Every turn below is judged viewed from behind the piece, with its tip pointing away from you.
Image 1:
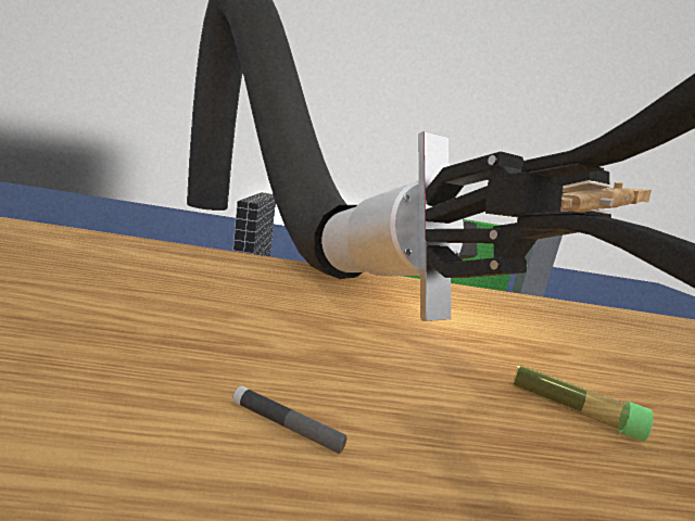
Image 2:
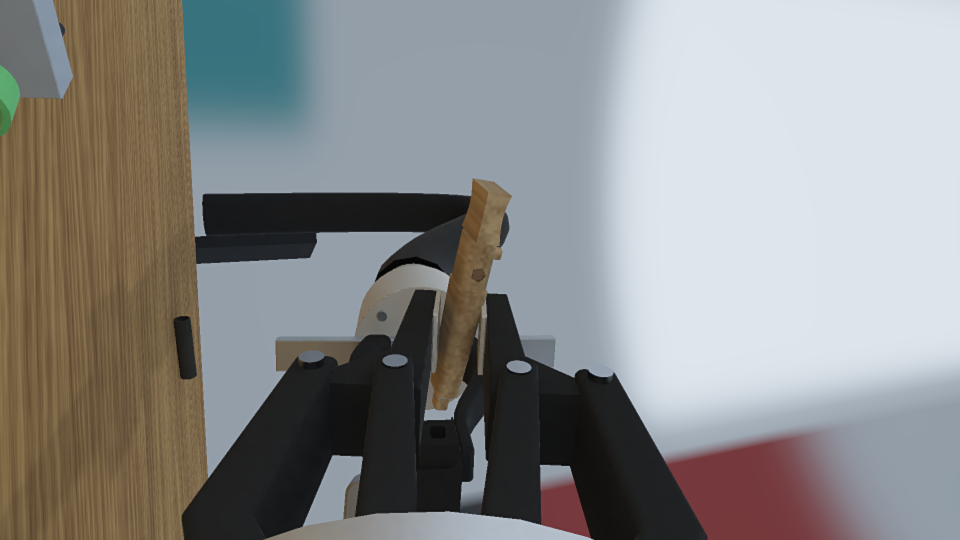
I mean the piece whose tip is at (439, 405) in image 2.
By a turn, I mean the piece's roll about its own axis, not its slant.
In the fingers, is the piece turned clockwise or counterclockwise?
Counterclockwise
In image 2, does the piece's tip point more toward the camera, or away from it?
Away
